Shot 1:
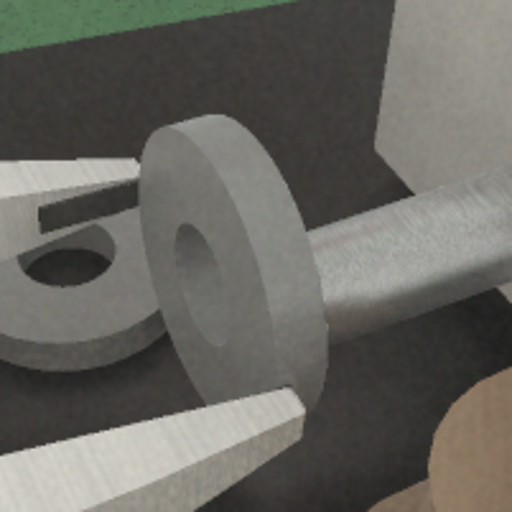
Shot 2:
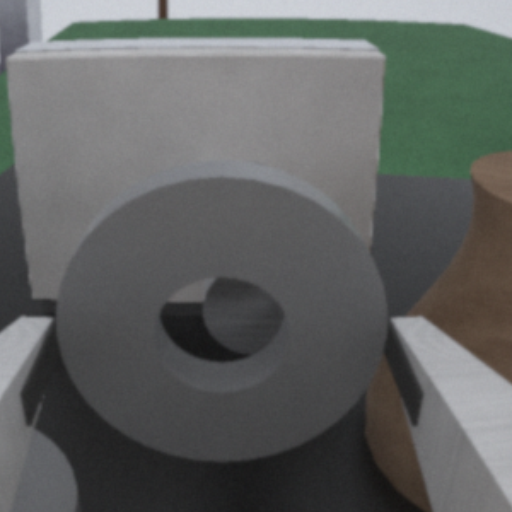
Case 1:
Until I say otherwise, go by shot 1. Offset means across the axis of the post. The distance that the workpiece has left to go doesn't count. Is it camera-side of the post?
No.

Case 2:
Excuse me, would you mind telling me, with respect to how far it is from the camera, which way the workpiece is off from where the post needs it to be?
Too far from the camera

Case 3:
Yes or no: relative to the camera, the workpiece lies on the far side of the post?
Yes

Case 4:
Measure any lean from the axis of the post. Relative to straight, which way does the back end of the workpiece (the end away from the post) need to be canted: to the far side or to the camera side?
Far side

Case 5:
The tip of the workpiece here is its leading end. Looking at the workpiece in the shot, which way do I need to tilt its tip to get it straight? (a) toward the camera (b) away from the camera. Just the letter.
a

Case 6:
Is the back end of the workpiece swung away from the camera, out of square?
No

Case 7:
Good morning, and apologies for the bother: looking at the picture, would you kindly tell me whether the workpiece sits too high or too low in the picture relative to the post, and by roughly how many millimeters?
Too high, by 7.4 mm
